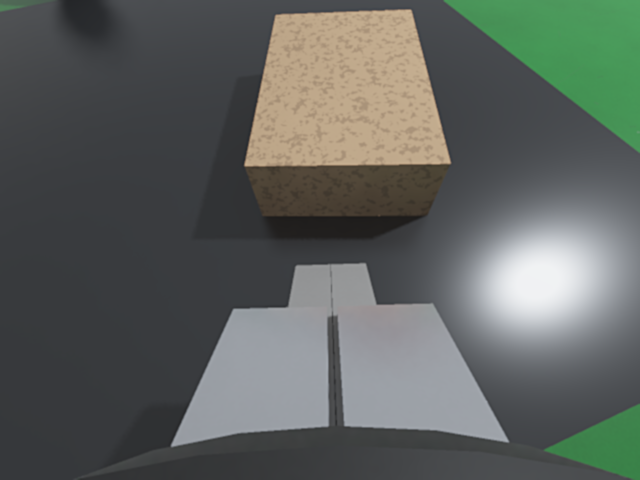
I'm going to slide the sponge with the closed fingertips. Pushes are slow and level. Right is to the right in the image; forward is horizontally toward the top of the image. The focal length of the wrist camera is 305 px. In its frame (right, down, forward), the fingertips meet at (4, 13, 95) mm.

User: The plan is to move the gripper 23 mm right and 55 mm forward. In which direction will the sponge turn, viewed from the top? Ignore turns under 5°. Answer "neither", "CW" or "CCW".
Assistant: CCW

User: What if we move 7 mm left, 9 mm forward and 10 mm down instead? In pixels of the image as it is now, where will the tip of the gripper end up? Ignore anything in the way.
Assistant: (311, 270)

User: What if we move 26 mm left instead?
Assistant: (248, 284)

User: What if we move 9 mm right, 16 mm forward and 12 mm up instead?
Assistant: (359, 219)
